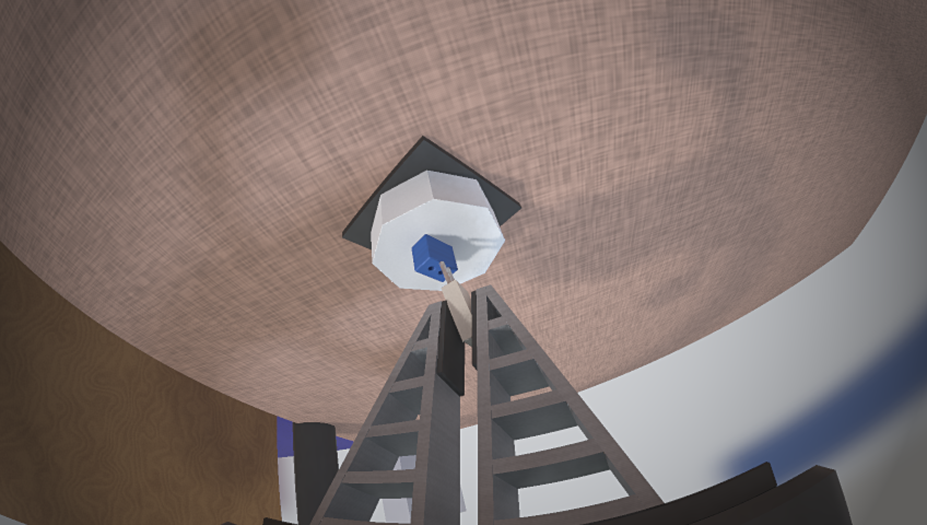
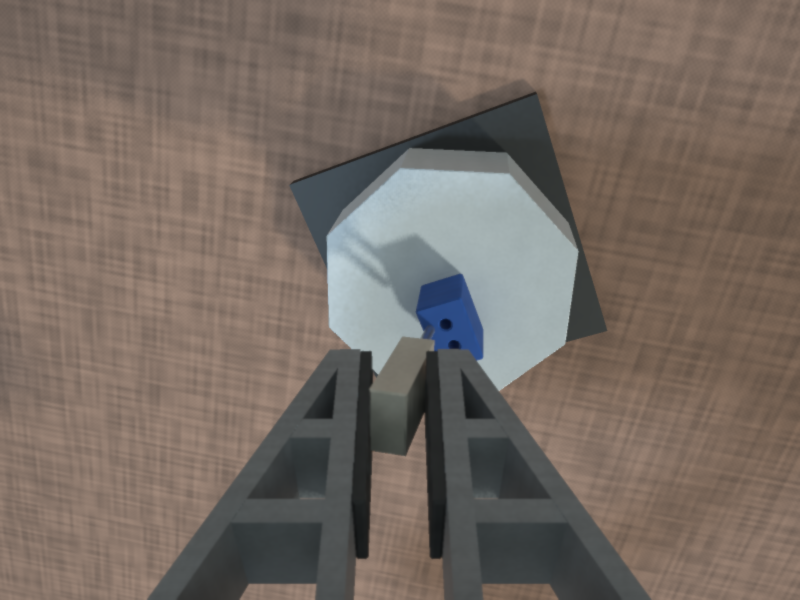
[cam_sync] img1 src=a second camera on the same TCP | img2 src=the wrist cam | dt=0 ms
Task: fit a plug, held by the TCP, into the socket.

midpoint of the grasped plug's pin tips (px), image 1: (444, 265)
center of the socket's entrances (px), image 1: (436, 270)
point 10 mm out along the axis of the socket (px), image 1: (441, 291)
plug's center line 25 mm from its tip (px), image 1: (468, 320)
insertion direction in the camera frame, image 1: [-0.21, -0.76, 0.61]
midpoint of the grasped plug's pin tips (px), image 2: (429, 341)
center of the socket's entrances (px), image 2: (449, 335)
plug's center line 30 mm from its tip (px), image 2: (393, 412)
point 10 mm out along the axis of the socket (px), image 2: (447, 360)
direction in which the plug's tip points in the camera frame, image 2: [0.24, -0.33, 0.91]
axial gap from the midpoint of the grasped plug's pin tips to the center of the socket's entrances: 1 mm
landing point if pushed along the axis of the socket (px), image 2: (429, 340)
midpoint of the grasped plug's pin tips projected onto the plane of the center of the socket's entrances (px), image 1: (444, 264)
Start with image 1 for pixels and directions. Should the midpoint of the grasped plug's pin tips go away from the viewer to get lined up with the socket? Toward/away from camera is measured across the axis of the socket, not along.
yes
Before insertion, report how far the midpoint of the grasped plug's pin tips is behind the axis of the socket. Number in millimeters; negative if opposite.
-3
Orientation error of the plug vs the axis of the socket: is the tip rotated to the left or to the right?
left
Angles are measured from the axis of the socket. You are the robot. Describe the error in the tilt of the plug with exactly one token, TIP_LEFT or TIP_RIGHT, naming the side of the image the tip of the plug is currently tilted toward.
TIP_LEFT
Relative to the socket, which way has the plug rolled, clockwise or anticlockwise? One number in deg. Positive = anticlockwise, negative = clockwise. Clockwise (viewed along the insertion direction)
-21
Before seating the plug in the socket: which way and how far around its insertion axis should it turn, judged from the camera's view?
counterclockwise 21°
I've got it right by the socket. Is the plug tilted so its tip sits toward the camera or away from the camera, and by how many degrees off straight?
Tip toward the camera, 2°
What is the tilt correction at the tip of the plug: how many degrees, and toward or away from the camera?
2° away from the camera
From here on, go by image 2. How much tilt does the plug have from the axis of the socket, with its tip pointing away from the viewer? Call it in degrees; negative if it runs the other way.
4
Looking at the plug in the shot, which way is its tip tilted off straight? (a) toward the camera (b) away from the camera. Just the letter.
b
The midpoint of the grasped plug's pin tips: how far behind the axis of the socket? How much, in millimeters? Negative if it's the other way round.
2
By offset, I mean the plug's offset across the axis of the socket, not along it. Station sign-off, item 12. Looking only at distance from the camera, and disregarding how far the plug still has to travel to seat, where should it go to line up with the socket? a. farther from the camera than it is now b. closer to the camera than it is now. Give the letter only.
b
